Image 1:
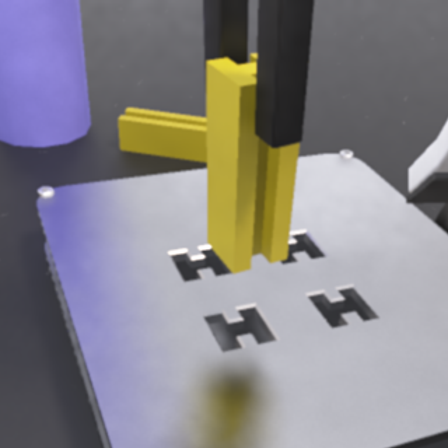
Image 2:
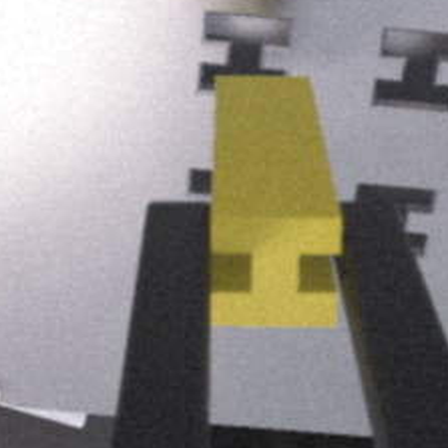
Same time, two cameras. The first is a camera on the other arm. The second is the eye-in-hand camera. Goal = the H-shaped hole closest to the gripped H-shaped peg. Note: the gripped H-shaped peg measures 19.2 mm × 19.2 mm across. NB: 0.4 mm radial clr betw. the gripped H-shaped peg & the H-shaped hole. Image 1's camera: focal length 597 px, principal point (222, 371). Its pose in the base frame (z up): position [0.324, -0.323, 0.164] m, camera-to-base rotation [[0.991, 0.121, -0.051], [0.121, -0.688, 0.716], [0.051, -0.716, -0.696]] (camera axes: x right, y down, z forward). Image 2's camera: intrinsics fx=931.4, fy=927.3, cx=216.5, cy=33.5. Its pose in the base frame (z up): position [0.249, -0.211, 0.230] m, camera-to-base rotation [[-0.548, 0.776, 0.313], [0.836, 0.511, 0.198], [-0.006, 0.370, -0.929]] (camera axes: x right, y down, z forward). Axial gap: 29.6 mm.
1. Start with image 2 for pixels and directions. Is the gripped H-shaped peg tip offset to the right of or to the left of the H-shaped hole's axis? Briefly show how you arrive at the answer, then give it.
Leading end at (261, 119), H-shaped hole at (245, 57)
Gap along the axis ≈ 29.6 mm
Pushed straight in, it lands at (257, 62)
Its miss has a component of 10.8 px right
Scale that way ≈ 4.23 px/mm
Offset = 10.8 / 4.23 = 2.6 mm
Answer: Right
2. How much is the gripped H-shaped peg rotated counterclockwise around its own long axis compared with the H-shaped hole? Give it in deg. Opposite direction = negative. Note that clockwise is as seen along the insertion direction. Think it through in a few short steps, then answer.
Across its leading end, its midline runs from (215, 118) to (308, 119)
Matched to the H-shaped hole, that would run from (215, 114) to (307, 123)
So it's rolled about 6° counterclockwise
Answer: +6
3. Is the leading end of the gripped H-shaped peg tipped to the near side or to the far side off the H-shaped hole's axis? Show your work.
Leading end at (261, 119)
50 mm back along its center line: (273, 251)
If it were straight, that would be at (273, 263)
The difference has a component of 11.5 px to the near side
At about 5.33 px/mm, that's 11.5 / 5.33 = 2.2 mm
Its tail end leans asin(2.2 / 50) = 3° that way, so its leading end points to the far side
Answer: Far side
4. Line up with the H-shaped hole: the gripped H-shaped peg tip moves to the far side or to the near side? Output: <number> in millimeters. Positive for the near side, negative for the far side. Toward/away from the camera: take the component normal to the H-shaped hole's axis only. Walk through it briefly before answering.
Image 2: leading end at (261, 119), H-shaped hole at (245, 57)
Image 1: leading end at (246, 250), H-shaped hole at (240, 326)
Let g be the gap along the axis, d the offset away from image 2's camera, and s the offset to the right in image 2
s ≈ 2.6 mm
In image 2 it looks 13.0 mm out along the axis: 0.39 g + 0.92 d - 0.01 s = 13.0
In image 1 it looks 24.6 mm out along the axis: 0.77 g + 0.37 d + 0.52 s = 24.6
Solving: g = 29.4 mm, d = 1.7 mm
Answer: +1.7
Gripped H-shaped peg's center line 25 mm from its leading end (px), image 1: (250, 179)
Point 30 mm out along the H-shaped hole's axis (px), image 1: (247, 254)
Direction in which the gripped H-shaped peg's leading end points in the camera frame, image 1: [-0.01, 0.70, 0.71]
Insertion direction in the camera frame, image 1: [-0.05, 0.72, 0.70]
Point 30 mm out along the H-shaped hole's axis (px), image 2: (249, 114)
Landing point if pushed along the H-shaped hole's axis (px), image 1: (240, 321)
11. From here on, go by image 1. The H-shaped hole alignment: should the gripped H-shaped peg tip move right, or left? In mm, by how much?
Right, 0.3 mm
